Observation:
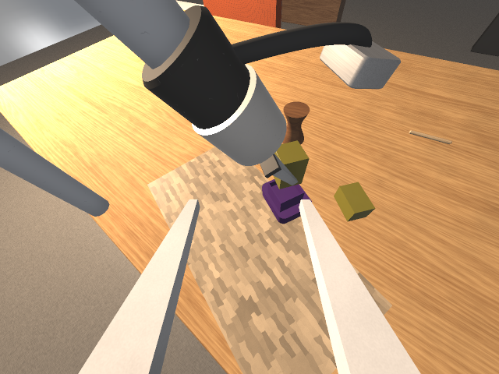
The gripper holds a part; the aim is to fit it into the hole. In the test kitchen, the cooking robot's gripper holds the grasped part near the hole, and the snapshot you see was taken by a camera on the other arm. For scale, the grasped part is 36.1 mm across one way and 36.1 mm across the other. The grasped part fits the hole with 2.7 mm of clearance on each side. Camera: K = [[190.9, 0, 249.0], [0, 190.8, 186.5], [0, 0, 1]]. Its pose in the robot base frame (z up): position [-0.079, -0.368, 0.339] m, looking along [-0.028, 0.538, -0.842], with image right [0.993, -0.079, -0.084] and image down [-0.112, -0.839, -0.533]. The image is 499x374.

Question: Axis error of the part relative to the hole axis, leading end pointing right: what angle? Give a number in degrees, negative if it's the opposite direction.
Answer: -2

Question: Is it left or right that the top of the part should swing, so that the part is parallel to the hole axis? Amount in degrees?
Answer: Left, 2°

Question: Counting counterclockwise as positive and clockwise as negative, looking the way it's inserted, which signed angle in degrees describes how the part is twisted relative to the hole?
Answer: -9°

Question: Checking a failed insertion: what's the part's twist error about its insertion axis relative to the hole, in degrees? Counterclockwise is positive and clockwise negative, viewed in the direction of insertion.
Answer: -9°

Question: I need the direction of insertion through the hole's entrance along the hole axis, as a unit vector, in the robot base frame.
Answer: [0.00, 0.00, -1.00]

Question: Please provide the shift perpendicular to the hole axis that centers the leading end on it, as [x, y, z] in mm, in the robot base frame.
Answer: [2.3, 0.8, 0.0]

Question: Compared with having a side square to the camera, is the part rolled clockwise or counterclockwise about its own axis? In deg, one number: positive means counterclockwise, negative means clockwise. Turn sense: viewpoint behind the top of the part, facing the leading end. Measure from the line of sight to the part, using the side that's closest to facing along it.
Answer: 30

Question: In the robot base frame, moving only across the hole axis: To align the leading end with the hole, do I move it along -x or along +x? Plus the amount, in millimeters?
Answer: +x, 2 mm

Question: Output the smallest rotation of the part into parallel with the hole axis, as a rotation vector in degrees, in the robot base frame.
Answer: [2, -2, 0]

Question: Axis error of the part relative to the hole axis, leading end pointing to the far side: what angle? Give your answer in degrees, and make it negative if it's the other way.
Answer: -3
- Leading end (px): x=286, y=177
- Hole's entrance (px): x=285, y=187
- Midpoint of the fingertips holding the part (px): x=289, y=171
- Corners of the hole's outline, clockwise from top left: x=269, y=183, x=289, y=174, x=303, y=192, x=281, y=202
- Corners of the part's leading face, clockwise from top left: x=271, y=171, x=292, y=166, x=301, y=183, x=279, y=189
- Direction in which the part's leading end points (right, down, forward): [0.05, 0.57, 0.82]
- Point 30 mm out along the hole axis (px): x=287, y=177

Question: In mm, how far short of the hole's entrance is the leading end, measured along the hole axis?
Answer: Can't tell exactly from this far: roughly 19 to 53 mm. A closer look would help.
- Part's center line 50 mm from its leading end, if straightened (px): x=288, y=156
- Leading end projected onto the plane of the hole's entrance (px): x=284, y=188
